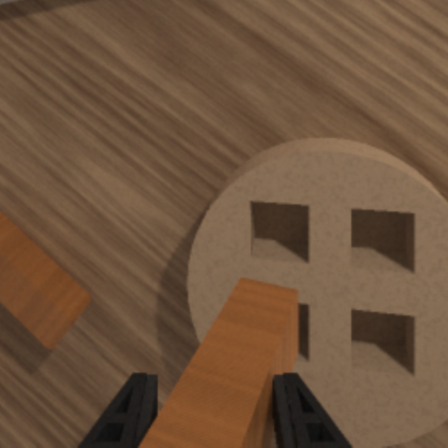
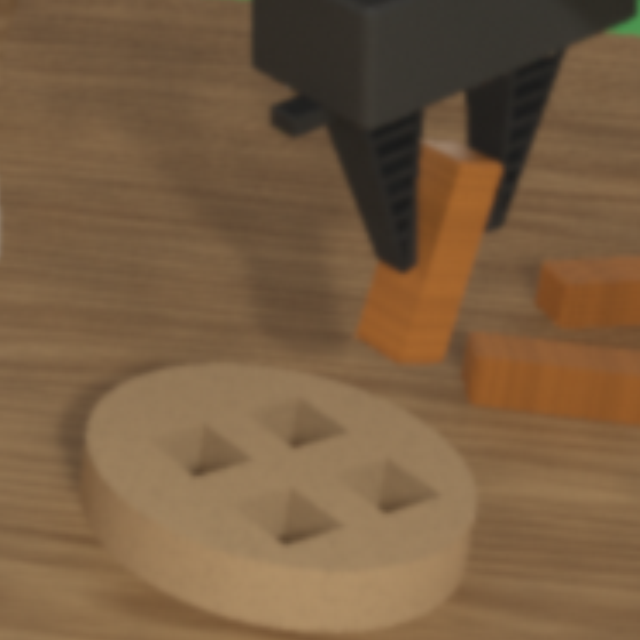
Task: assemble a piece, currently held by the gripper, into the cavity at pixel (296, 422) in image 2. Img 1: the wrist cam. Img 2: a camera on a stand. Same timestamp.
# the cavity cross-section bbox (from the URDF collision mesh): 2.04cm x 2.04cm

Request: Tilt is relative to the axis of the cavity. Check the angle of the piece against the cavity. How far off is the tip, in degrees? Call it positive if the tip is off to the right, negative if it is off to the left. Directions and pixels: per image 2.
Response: -7°
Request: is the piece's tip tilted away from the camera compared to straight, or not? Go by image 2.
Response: no
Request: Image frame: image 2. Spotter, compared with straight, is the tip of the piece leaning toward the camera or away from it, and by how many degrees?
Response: Toward the camera, 9°
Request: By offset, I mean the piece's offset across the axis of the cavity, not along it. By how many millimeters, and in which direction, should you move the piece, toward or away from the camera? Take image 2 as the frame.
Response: 19.9 mm away from the camera
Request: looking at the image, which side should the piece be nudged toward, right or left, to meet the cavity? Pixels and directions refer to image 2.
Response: left
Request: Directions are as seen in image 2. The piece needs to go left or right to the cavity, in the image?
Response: Left
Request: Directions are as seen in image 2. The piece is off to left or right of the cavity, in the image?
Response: Right
